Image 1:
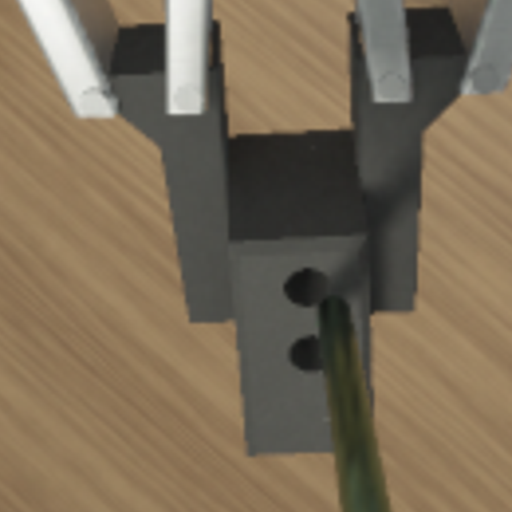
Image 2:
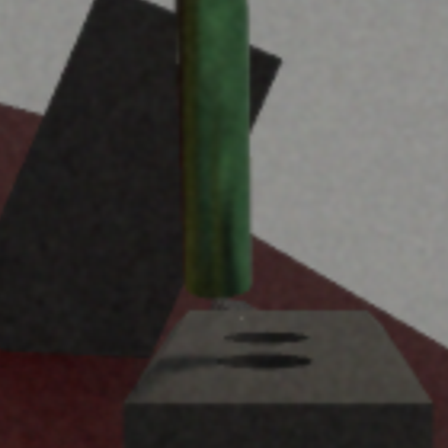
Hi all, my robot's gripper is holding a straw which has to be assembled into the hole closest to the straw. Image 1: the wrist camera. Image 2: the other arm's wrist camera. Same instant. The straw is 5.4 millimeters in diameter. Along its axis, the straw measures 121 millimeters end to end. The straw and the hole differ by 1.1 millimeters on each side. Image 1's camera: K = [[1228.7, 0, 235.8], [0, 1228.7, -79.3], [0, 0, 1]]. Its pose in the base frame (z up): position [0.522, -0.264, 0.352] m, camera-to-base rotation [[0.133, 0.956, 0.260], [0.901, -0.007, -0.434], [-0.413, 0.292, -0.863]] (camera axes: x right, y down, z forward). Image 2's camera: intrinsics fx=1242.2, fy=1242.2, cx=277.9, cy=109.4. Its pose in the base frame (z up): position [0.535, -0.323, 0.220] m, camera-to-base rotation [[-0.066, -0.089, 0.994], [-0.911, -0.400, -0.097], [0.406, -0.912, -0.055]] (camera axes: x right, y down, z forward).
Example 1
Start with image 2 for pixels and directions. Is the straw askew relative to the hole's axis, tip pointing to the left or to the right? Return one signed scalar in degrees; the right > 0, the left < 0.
1

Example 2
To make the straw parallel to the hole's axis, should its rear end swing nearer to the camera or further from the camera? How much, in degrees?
Further, 22°

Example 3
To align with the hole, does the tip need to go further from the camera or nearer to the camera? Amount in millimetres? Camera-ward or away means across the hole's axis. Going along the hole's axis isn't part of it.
0 mm
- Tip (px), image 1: [333, 313]
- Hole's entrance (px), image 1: [307, 287]
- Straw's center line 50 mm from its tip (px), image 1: [358, 461]
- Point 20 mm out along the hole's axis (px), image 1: [315, 380]
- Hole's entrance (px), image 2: [264, 361]
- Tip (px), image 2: [217, 282]
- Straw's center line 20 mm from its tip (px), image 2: [212, 38]
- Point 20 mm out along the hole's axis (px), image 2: [264, 106]
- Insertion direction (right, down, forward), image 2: [0.00, 1.00, -0.05]
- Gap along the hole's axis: 6 mm
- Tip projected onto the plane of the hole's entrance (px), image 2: [217, 361]
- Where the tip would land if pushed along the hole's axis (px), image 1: [331, 286]
